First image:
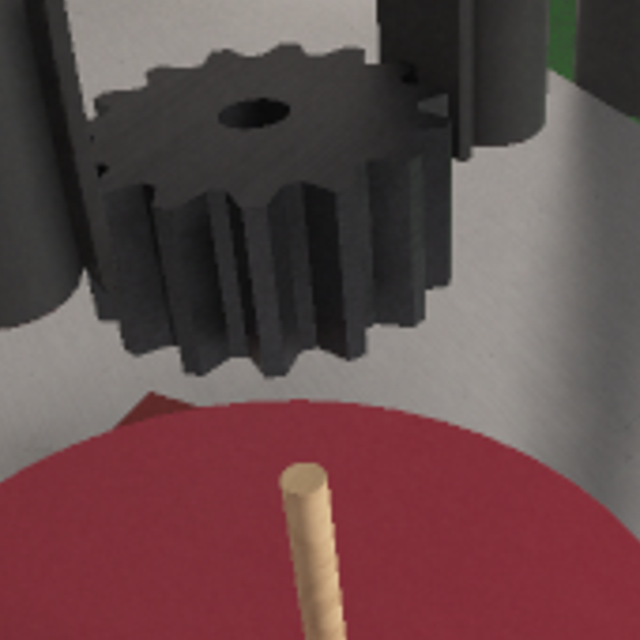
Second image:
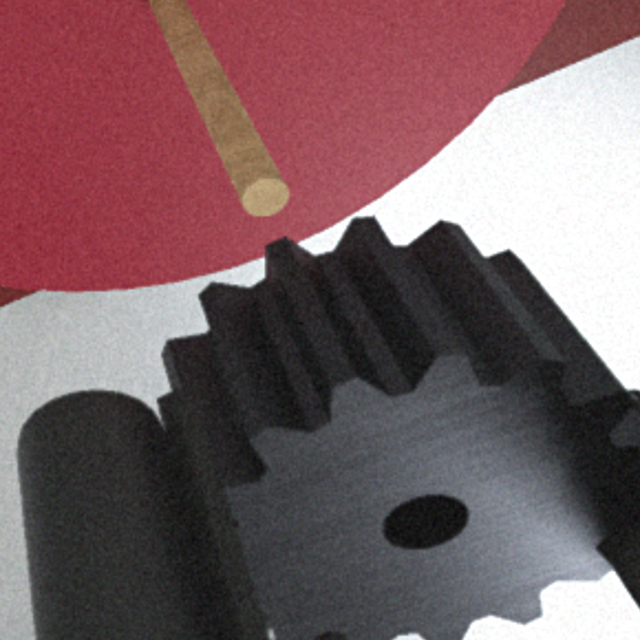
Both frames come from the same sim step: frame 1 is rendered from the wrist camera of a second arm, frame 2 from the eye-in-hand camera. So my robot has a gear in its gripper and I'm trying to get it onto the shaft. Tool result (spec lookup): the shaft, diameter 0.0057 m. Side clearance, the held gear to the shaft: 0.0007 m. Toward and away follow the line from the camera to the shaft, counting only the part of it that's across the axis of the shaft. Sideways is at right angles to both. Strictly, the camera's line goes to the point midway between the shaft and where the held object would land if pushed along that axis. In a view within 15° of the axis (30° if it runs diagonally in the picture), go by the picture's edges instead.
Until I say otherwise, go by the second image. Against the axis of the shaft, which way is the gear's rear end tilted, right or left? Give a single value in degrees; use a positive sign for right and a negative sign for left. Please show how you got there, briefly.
Leading end at [349, 371]
10 mm back along its center line: [389, 451]
If it were straight, that would be at [389, 451]
The difference has a component of 0.1 px right
At about 11.74 px/mm, that's 0.1 / 11.74 = 0.0 mm
Its rear end leans asin(0.0 / 10) = 0° that way
So: 0

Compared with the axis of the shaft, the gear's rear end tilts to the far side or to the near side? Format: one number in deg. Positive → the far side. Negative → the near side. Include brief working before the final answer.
If it were straight, the gear would be seen about 48° from end-on
It's seen about 48° from end-on
Its rear end leans 48 - 48 = 0°
So: 0

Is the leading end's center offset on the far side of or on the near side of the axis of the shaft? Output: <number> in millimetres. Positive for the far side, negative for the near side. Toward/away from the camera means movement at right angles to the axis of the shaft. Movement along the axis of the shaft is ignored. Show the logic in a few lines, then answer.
The second image: leading end at [349, 371], shaft at [265, 197]
The first image: leading end at [271, 267], shaft at [303, 478]
Let g be the gap along the axis, d the offset away from the second image's camera, and s the offset to the right in the second image
s ≈ -0.3 mm
In the second image it looks 18.3 mm out along the axis: 0.62 g + 0.78 d = 18.3
In the first image it looks 22.0 mm out along the axis: 0.73 g - 0.38 d + 0.56 s = 22.0
Solving: g = 30.1 mm, d = -0.5 mm
So: -0.5
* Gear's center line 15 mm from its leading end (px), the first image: [256, 137]
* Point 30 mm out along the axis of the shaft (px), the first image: [277, 267]
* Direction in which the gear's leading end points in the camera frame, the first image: [0.03, 0.72, 0.69]
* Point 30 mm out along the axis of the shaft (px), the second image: [354, 373]
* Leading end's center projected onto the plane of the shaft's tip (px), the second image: [261, 195]
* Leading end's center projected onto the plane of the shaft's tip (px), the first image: [298, 478]

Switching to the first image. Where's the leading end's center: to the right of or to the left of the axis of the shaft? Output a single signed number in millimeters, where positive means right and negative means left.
-0.6
